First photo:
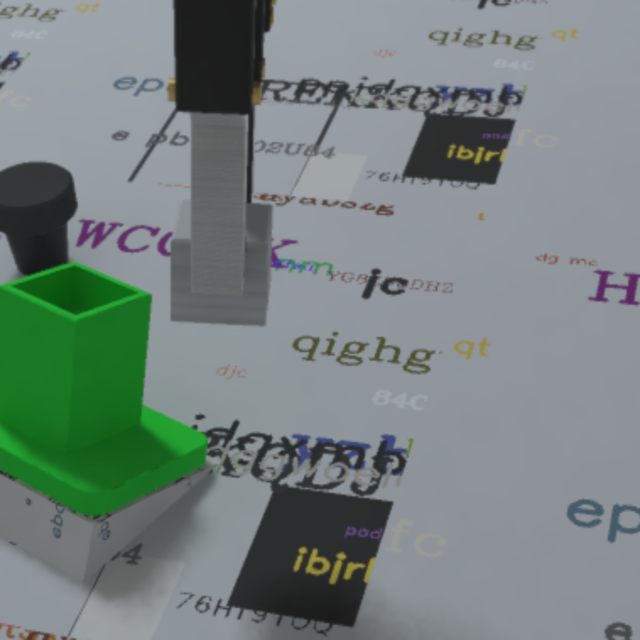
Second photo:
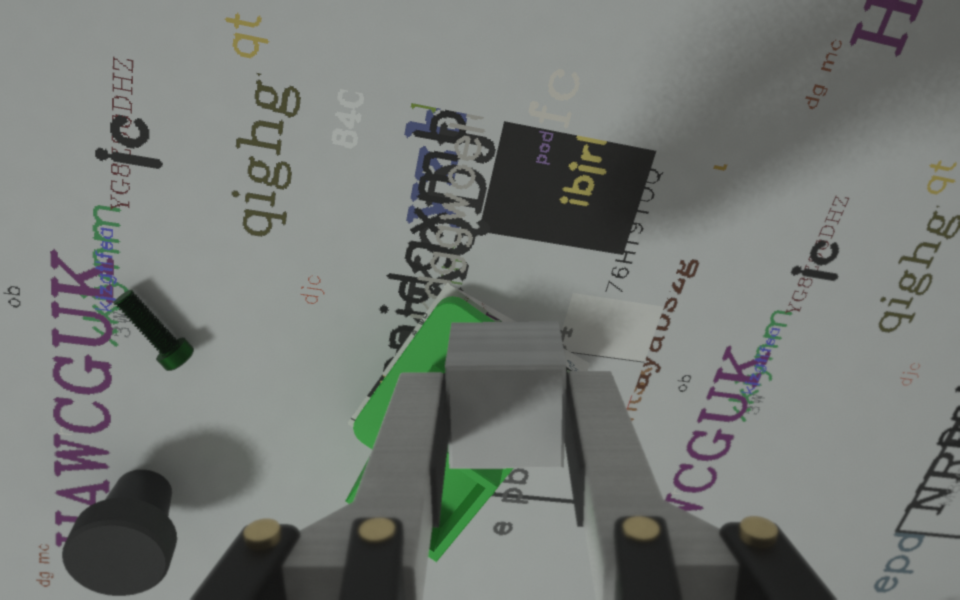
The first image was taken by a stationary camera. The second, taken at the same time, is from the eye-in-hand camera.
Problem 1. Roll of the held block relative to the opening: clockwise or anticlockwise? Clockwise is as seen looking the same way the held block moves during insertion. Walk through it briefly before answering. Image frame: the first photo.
Across its leading end, its midline runs from [178, 300] to [265, 305]
Matched to the opening, that would run from [188, 289] to [255, 316]
So it's rolled about 35° anticlockwise
=> anticlockwise

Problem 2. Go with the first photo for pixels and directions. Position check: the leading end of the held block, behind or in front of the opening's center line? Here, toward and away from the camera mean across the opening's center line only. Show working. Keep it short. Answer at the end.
The first photo: leading end at [221, 302], opening at [75, 289]
The second photo: leading end at [505, 368], opening at [420, 494]
Let g be the gap along the axis, d the offset away from the first photo's camera, and s the offset to the right in the first photo
s ≈ 35.7 mm
In the first photo it looks -0.8 mm out along the axis: 0.92 g + 0.39 d - 0.02 s = -0.8
In the second photo it looks 7.3 mm across the axis (right is positive): -0.91 d - 0.42 s = 7.3
Solving: g = 10.3 mm, d = -24.5 mm
=> in front

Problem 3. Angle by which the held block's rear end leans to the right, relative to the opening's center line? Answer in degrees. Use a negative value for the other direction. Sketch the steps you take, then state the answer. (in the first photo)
Leading end at [221, 302]
10 mm back along its center line: [222, 265]
If it were straight, that would be at [225, 263]
The difference has a component of 3.6 px to the left
At about 4.28 px/mm, that's 3.6 / 4.28 = 0.8 mm
Its rear end leans asin(0.8 / 10) = 5° that way, so its leading end points to the right
=> -5
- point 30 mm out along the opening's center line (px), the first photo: [83, 176]
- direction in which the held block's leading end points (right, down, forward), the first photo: [-0.02, 0.89, 0.45]
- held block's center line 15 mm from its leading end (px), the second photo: [505, 403]
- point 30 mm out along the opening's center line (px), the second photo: [391, 572]
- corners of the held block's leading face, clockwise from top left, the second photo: [455, 324], [554, 323], [553, 411], [458, 411]
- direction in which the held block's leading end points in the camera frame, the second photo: [0.02, -0.36, 0.93]
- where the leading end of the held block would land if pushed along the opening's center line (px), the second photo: [509, 351]
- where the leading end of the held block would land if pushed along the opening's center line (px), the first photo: [217, 342]

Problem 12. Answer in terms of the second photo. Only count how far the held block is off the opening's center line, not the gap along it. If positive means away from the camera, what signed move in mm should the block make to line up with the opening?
+42.5 mm

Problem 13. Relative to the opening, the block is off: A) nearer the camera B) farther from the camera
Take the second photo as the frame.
A
